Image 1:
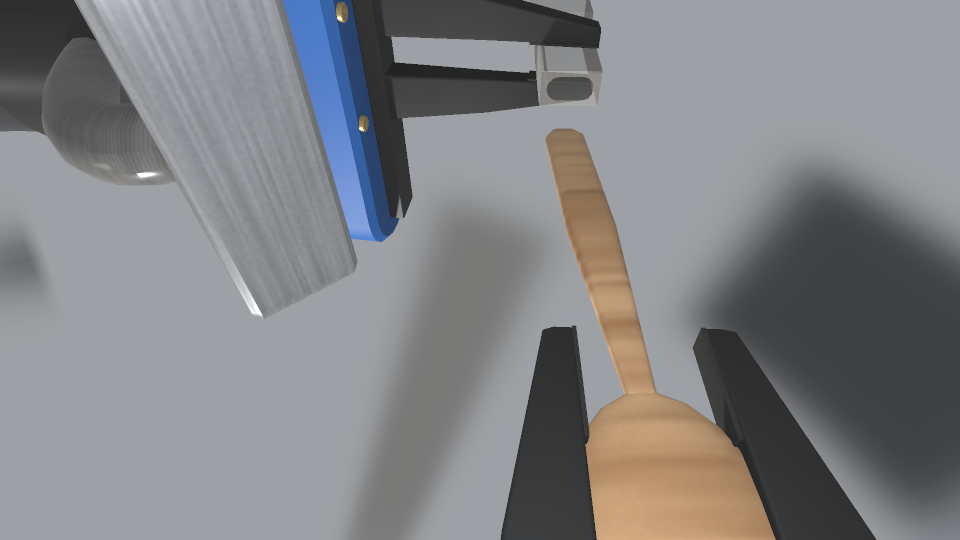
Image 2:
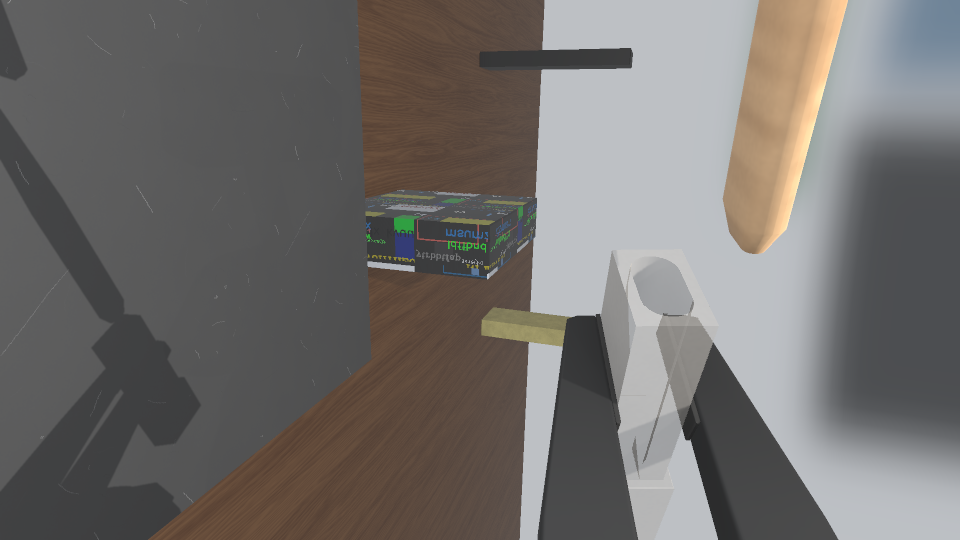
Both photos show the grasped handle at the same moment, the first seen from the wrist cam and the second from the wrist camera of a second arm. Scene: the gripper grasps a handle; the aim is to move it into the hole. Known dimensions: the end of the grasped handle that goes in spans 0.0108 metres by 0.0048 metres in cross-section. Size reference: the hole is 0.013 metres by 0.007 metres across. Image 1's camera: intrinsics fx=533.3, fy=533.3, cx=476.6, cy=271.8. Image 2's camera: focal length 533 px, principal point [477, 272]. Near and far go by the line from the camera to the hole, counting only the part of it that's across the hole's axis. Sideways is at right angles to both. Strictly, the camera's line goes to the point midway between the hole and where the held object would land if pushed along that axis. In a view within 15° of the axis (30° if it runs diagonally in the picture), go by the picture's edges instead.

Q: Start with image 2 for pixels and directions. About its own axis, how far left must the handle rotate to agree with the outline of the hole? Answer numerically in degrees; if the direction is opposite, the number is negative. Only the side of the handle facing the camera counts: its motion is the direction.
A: 0
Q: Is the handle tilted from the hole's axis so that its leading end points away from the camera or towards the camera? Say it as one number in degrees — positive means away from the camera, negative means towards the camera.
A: -1
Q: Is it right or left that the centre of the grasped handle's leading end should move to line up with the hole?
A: Left
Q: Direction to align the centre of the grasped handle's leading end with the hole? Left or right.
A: Left
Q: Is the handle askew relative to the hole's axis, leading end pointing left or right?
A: Right
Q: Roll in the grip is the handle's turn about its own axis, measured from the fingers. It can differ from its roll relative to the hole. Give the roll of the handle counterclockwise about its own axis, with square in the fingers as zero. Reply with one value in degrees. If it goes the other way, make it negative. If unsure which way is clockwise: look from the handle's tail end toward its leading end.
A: 0
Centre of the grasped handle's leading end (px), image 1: [562, 133]
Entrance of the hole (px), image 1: [570, 88]
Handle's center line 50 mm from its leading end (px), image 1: [596, 247]
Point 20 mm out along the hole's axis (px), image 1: [576, 127]
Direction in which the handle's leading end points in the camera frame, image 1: [-0.02, -0.67, 0.74]
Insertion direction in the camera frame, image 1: [0.03, -0.73, 0.69]
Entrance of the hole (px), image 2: [660, 284]
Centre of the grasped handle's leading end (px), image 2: [746, 239]
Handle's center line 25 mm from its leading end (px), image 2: [794, 24]
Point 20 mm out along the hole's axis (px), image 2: [694, 151]
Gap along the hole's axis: 8.8 mm
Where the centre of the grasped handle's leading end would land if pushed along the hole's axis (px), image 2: [727, 292]
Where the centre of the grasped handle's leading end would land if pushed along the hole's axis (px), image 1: [560, 116]
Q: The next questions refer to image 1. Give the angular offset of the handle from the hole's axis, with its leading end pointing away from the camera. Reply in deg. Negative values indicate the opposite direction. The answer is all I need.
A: 4
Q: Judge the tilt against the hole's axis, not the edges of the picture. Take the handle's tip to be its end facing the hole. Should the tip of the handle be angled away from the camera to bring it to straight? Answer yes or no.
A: no
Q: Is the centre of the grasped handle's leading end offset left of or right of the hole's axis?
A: Left
